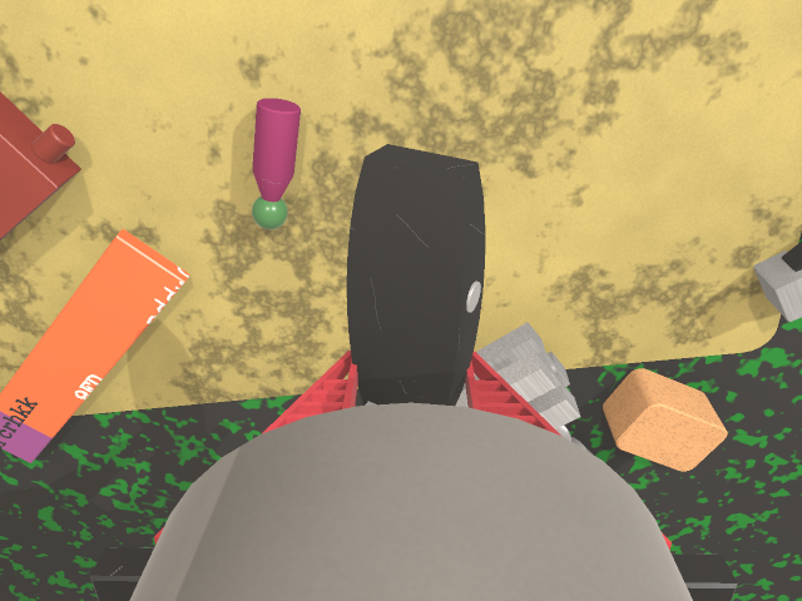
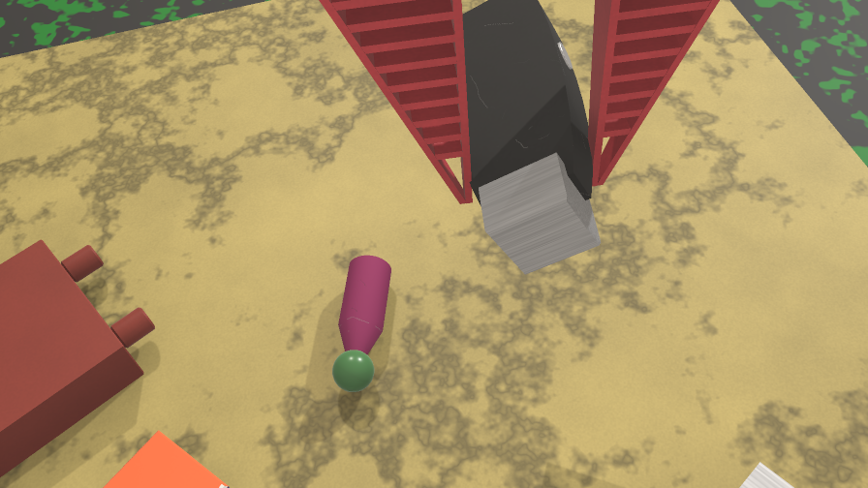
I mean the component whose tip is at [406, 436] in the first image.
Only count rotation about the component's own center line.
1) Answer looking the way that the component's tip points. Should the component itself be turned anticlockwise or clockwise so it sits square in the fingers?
anticlockwise
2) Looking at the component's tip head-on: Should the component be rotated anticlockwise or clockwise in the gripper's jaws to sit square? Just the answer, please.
clockwise
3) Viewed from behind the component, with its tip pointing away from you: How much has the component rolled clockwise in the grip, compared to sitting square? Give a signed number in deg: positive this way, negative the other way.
26.8
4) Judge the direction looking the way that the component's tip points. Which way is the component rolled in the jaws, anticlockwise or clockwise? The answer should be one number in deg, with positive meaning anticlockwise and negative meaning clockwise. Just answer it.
-26.8
